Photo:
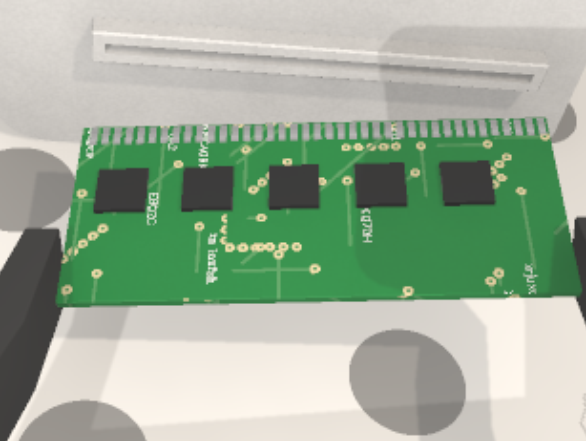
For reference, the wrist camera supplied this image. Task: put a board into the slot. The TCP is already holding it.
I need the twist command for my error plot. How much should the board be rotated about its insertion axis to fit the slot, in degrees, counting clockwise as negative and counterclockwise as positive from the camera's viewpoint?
-11°
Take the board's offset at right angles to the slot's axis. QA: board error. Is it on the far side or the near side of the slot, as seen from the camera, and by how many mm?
Near side, 1.3 mm
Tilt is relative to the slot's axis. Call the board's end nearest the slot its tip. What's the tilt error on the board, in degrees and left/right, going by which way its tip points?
4° right
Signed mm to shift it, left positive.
-3.3 mm
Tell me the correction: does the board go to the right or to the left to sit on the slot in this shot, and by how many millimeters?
To the right, 3.3 millimeters
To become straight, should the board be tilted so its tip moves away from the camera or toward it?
It should be tilted so its tip moves away from the camera.
